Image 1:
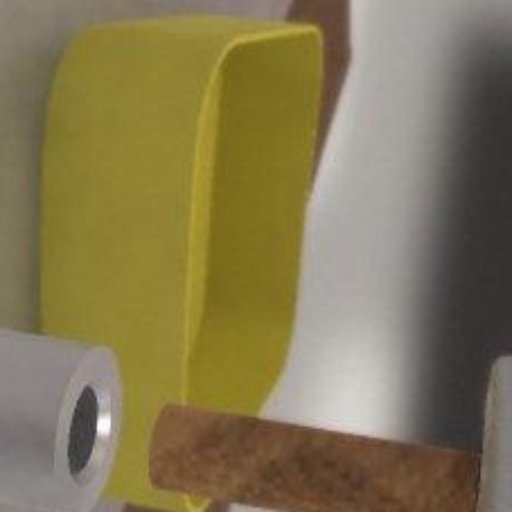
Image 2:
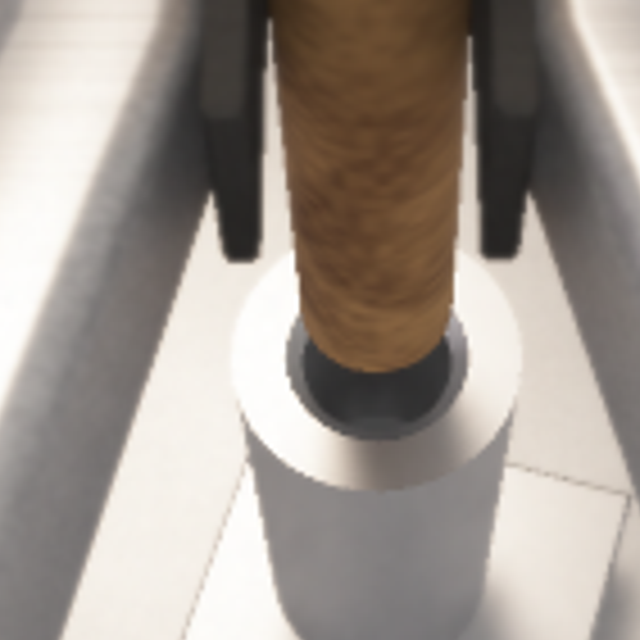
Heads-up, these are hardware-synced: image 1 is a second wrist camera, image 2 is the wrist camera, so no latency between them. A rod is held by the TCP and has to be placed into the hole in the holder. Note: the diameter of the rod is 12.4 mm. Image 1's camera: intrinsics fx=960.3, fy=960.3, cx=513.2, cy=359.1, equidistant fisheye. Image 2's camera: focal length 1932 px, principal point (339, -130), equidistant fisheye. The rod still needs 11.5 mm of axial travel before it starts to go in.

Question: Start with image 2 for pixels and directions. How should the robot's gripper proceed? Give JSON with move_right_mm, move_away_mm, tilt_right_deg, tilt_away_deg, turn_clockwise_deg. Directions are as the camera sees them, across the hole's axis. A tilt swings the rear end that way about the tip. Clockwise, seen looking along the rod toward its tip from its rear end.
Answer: {"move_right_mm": 0.0, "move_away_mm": 0.0, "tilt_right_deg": 0, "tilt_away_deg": 1, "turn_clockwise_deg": 0}
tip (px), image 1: (163, 445)
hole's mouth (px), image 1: (90, 432)
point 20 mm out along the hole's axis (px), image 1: (220, 455)
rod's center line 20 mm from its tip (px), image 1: (299, 470)
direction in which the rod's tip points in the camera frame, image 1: [-0.99, -0.16, -0.04]
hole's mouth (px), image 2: (376, 355)
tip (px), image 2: (376, 301)
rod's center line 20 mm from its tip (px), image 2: (373, 191)
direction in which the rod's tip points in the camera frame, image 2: [0.02, 0.59, 0.81]
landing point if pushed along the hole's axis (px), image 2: (376, 355)
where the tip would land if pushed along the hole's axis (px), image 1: (90, 431)

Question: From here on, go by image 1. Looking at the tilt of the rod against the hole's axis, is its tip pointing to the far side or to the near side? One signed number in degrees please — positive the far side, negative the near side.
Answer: +1

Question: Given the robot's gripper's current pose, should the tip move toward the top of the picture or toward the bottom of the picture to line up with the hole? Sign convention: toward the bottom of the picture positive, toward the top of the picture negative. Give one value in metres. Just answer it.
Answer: 0.0000
